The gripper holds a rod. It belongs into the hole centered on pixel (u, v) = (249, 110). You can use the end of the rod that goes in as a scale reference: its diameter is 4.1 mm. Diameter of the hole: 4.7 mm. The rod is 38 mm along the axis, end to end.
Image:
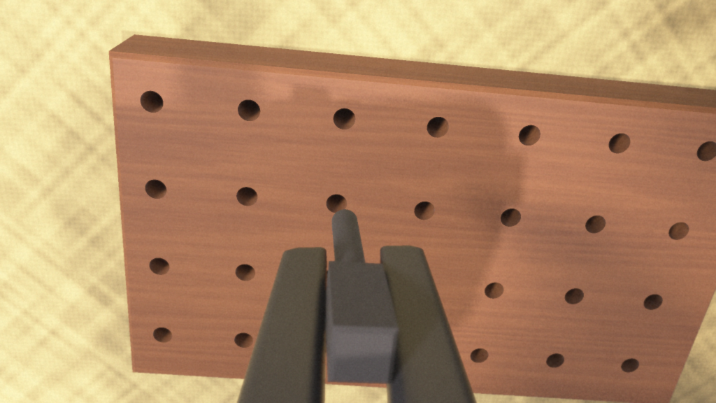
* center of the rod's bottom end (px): (344, 221)
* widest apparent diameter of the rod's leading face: 26 px
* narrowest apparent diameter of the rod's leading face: 24 px
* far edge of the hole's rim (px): (247, 120)
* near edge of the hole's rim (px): (250, 99)
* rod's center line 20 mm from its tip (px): (352, 277)
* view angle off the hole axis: 20 degrees
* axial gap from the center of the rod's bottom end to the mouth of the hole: 39 mm
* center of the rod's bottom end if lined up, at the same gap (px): (213, 187)
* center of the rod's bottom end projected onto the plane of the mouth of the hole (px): (345, 137)

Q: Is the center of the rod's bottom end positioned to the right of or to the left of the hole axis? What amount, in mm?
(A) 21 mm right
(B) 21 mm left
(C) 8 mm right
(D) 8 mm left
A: A

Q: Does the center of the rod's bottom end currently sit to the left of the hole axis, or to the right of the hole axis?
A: right

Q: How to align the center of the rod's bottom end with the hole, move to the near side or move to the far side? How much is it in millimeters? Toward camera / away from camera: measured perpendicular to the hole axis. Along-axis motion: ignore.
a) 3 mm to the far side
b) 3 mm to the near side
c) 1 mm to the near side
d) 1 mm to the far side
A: c

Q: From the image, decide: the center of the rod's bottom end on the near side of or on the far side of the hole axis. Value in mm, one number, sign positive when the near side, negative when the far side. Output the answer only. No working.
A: -1

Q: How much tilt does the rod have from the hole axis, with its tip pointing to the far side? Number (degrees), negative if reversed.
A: +7

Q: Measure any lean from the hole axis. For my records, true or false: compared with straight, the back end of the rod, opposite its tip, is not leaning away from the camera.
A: True

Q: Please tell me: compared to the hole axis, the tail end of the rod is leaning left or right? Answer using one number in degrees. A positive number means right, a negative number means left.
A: +1

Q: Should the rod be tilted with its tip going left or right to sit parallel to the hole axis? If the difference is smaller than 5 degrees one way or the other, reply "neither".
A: neither
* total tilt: 7 degrees
